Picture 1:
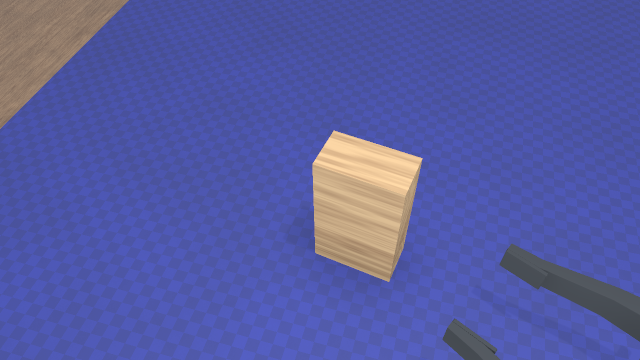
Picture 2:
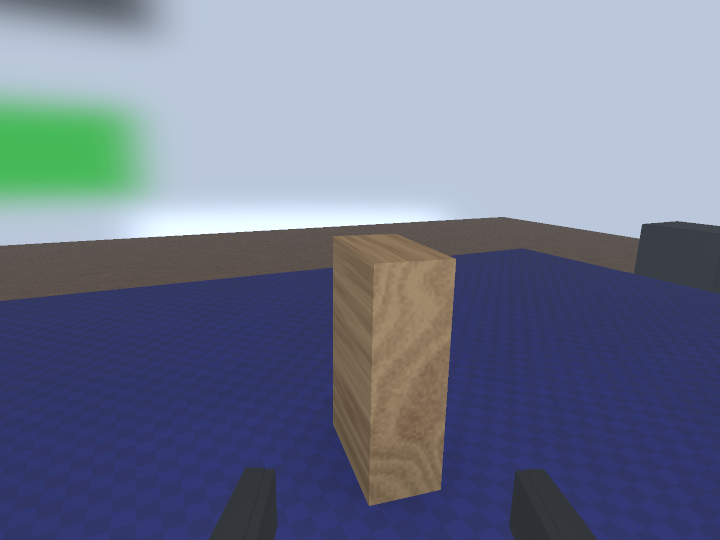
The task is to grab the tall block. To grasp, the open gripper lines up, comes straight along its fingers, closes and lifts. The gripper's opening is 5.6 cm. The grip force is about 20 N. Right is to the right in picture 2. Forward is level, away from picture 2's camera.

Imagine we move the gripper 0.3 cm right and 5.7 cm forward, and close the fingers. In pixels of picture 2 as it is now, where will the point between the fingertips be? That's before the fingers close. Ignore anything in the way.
(389, 381)

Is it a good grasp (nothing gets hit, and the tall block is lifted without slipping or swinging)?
No
